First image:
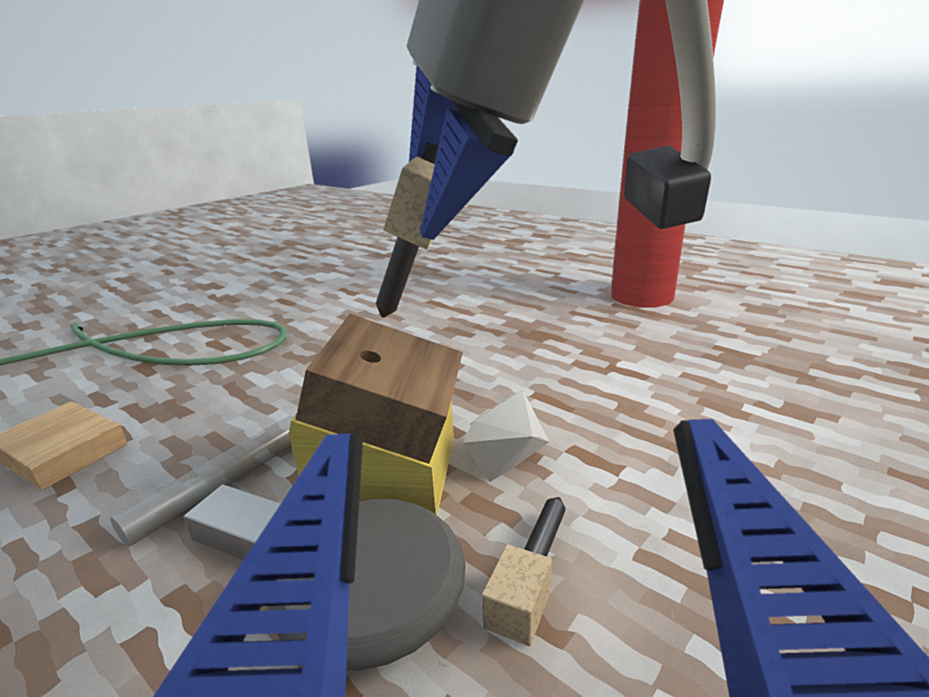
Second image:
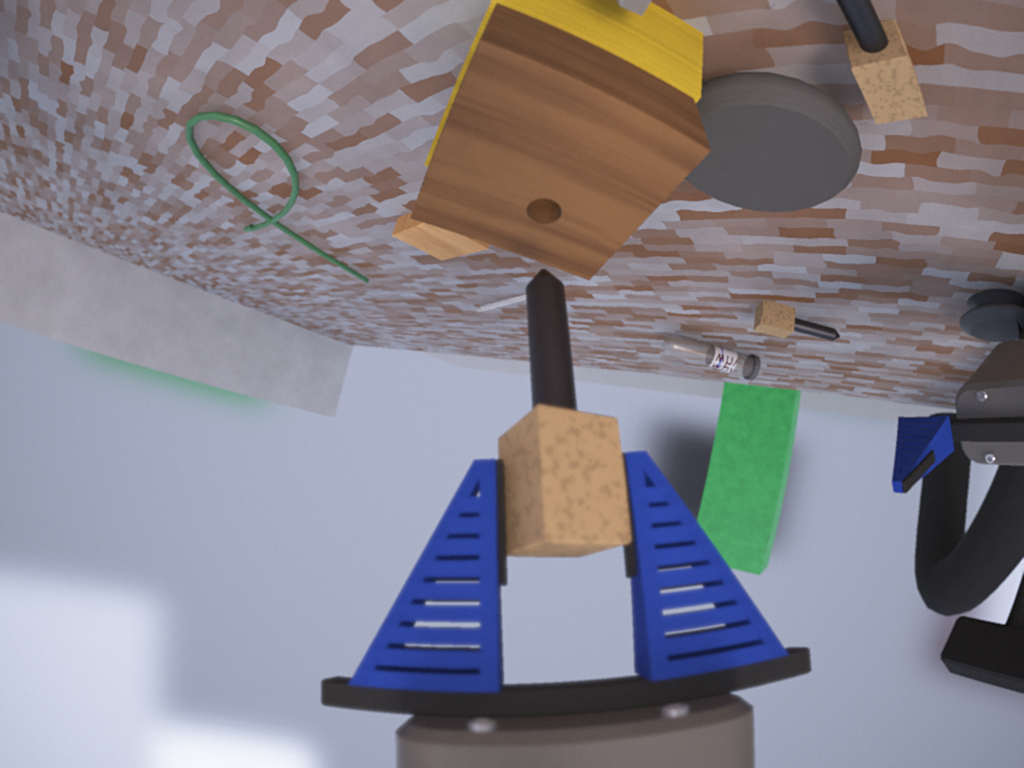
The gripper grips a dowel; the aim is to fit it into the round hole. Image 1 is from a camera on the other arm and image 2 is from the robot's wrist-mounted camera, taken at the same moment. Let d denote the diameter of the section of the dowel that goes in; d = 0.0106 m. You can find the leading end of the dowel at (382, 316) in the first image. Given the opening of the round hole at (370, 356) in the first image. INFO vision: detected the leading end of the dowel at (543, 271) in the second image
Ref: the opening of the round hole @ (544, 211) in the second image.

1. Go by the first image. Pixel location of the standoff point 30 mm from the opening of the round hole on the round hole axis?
(384, 305)
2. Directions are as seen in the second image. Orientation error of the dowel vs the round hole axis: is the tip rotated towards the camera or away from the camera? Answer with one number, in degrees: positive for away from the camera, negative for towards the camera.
1
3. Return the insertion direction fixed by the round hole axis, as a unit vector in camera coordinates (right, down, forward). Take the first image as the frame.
[-0.31, 0.84, 0.46]
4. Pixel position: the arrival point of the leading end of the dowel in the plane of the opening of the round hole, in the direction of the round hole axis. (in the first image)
(371, 358)
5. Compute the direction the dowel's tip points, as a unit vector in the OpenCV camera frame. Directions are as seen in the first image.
[-0.36, 0.75, 0.55]
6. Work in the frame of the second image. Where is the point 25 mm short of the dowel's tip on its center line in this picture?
(549, 346)
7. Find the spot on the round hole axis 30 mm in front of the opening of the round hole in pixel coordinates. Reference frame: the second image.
(537, 285)
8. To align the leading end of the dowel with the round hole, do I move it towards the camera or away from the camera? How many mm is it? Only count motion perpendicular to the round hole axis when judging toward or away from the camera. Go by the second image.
0 mm
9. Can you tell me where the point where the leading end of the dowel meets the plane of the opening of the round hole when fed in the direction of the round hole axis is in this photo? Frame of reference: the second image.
(548, 211)
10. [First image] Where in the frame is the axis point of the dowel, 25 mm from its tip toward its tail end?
(397, 273)
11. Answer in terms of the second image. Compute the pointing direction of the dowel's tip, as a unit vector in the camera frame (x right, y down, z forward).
[-0.03, -0.88, 0.46]
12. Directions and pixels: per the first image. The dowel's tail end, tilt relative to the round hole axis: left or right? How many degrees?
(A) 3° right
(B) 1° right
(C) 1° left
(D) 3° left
A
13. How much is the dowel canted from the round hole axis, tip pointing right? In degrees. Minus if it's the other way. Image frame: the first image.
-3
